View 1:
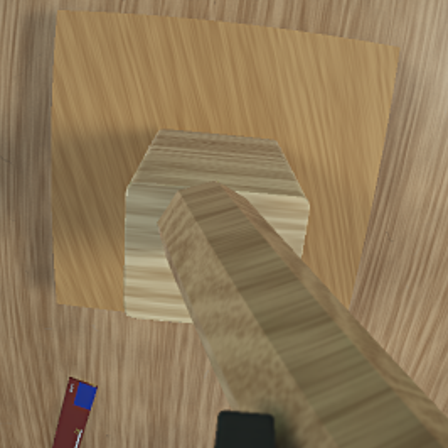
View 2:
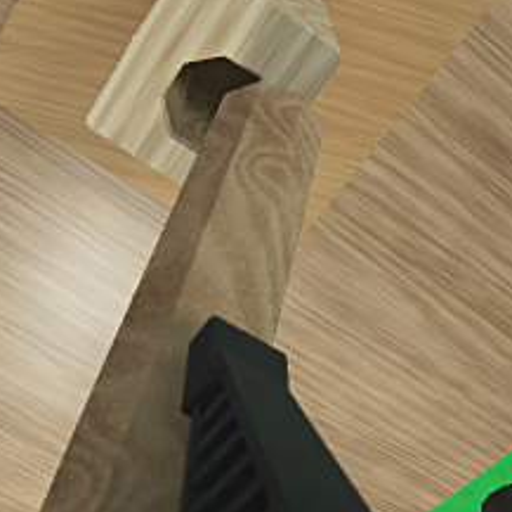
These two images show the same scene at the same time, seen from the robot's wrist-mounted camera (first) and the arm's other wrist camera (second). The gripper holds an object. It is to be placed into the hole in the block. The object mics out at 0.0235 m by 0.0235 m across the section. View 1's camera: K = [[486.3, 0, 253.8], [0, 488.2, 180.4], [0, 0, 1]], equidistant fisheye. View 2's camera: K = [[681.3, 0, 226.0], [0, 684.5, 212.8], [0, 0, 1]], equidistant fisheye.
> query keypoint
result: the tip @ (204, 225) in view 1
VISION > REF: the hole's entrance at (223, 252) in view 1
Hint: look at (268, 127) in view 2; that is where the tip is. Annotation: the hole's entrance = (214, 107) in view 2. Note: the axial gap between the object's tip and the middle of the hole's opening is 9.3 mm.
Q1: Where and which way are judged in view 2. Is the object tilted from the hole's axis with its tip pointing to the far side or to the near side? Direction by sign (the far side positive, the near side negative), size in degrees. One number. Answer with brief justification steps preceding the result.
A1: If it were straight, the object would be seen about 21° from end-on
It's seen about 36° from end-on
Its tail end leans 36 - 21 = 15° to the far side, so its tip points to the near side
So: -15
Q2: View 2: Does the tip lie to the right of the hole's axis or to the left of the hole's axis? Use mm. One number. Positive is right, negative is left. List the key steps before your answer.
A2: Tip at (268, 127), hole at (214, 107)
Gap along the axis ≈ 9.3 mm
Pushed straight in, it lands at (269, 113)
Its miss has a component of 54.9 px right
Scale that way ≈ 4.15 px/mm
Offset = 54.9 / 4.15 = 13.2 mm
So: +13.2
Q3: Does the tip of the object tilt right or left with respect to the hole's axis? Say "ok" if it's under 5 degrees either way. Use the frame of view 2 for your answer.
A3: right
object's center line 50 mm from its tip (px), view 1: (281, 345)
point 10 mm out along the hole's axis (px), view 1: (224, 269)
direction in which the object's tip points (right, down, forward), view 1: [-0.35, -0.33, 0.88]
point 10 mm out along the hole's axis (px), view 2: (210, 121)
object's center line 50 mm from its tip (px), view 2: (213, 287)
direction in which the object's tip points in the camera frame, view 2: [0.24, -0.65, 0.72]
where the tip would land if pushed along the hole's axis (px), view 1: (205, 212)
